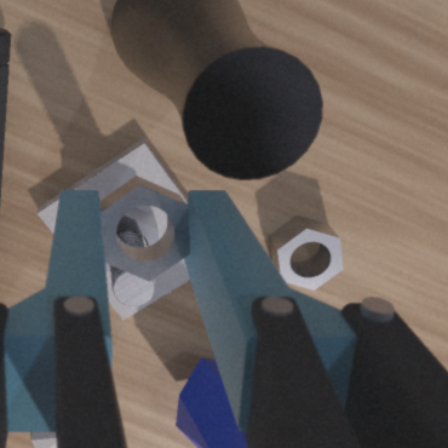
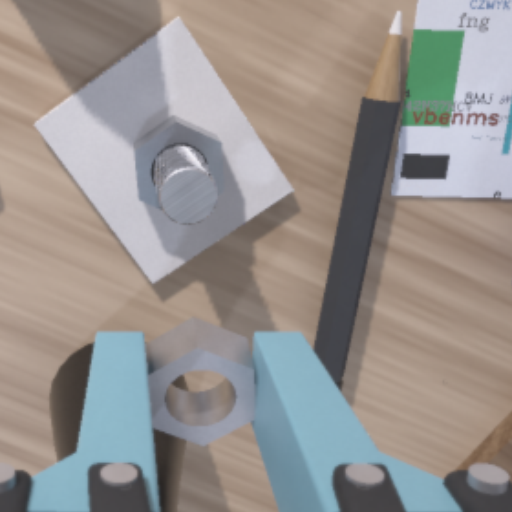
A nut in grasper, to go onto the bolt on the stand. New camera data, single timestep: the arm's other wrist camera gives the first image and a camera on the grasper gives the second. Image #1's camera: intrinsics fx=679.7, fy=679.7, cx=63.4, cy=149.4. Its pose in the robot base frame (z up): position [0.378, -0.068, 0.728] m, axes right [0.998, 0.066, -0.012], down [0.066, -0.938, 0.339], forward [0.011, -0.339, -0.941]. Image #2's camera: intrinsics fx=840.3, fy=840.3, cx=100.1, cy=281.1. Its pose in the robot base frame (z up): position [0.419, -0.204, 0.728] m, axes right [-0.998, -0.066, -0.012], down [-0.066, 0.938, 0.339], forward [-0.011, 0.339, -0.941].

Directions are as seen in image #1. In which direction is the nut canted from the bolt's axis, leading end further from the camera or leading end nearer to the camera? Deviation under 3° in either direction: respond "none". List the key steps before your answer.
If it were straight, the nut would be seen about 26° from end-on
It's seen about 17° from end-on
Its back end leans 26 - 17 = 9° nearer to the camera, so its leading end points further from the camera
=> Further
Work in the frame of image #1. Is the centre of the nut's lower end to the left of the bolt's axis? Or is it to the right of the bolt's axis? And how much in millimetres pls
Right, 4.5 mm
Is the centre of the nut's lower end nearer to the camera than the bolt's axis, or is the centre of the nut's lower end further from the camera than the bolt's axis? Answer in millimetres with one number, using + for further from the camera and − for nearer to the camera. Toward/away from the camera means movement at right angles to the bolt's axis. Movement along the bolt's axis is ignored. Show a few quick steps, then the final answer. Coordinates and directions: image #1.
Image #1: leading end at (140, 221), bolt at (134, 288)
Image #2: leading end at (196, 365), bolt at (188, 196)
Let g be the gap along the axis, d the offset away from image #1's camera, and s the offset to the right in image #1
s ≈ 4.5 mm
In image #1 it looks -15.1 mm out along the axis: 0.53 g + 0.85 d - 0.02 s = -15.1
In image #2 it looks 30.3 mm out along the axis: 0.26 g - 0.95 d - 0.16 s = 30.3
Solving: g = 16.7 mm, d = -28.1 mm
=> -28.1
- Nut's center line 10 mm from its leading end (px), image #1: (145, 233)
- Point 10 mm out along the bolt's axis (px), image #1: (137, 309)
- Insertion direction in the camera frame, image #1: [0.01, -0.34, 0.94]
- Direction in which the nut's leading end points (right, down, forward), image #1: [0.00, -0.16, 0.99]
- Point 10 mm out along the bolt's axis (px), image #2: (193, 210)
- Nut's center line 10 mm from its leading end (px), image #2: (200, 398)
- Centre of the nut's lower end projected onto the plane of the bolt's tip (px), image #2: (188, 330)
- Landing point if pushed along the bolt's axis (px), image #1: (134, 192)
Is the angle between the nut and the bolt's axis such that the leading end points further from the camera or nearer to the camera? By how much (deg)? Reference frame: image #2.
Nearer, 10°
